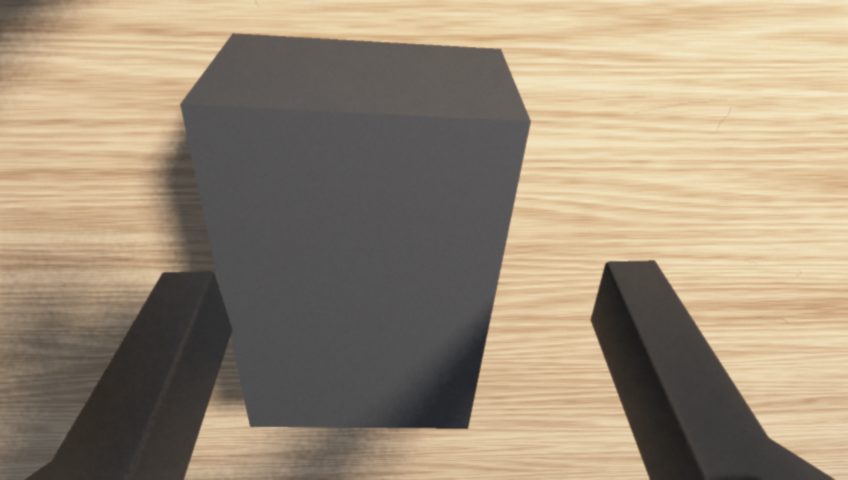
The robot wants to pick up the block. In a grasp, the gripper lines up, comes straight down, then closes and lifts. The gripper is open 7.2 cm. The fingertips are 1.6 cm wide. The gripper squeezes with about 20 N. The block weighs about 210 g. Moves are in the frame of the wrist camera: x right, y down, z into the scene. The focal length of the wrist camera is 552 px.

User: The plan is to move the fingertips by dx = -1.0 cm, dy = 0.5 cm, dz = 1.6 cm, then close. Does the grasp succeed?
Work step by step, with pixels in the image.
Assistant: Open fingertips: (203, 318) and (528, 309)
Their height above the table: 4.5 cm
Way in: clear.
Between the pads: nothing. They close 0.6 cm short of it.
Answer: No.

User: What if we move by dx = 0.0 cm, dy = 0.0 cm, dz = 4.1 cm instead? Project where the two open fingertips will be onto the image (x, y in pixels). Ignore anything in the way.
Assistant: (279, 285) and (549, 278)

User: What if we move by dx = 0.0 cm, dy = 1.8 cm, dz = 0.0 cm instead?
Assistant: (224, 394) and (597, 383)

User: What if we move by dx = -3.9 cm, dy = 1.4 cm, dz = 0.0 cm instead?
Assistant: (21, 377) and (397, 367)
